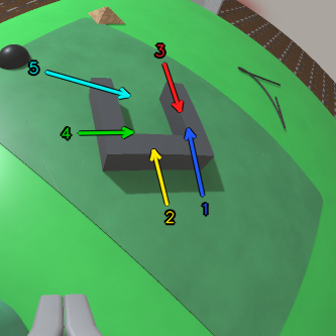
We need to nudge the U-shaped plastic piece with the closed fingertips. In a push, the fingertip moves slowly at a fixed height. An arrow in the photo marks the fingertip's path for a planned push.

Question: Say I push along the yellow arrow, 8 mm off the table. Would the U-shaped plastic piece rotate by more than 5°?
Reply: No
